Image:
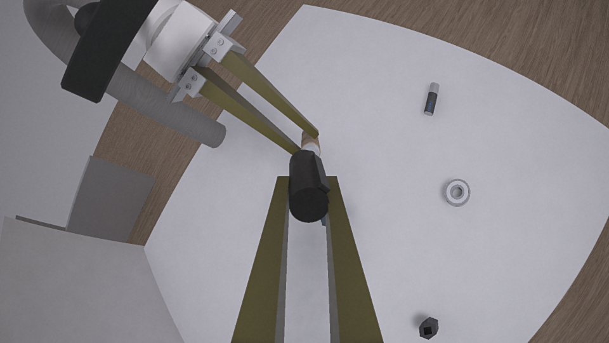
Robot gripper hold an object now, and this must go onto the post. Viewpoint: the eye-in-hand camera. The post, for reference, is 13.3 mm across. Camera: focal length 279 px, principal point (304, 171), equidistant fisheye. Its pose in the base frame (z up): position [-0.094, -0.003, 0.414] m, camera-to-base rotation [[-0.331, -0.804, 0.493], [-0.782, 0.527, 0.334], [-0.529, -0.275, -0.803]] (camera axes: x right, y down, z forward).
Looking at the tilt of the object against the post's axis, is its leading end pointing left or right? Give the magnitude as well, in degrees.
left, 3 deg
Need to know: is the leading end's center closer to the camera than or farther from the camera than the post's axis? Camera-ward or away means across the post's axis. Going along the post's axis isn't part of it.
closer
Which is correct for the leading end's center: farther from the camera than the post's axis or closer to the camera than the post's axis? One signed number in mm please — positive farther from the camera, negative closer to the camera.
-2.8
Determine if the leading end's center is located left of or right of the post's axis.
left
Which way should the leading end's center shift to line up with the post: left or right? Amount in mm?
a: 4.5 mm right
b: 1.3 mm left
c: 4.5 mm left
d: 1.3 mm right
a
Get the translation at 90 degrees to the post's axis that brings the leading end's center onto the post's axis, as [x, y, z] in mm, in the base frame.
[-3.2, -1.9, -3.8]
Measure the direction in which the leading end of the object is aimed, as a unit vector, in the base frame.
[0.78, 0.15, -0.61]
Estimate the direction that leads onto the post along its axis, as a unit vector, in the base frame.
[0.73, 0.13, -0.67]
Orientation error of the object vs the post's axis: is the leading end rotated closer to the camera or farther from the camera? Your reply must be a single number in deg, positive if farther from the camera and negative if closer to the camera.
-3
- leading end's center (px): (303, 163)
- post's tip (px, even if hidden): (310, 157)
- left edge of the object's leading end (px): (289, 163)
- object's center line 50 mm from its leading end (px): (309, 202)
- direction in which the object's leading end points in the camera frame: [-0.05, -0.38, 0.92]
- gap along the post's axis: 21.6 mm
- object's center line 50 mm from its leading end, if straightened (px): (302, 198)
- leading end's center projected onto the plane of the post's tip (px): (304, 153)
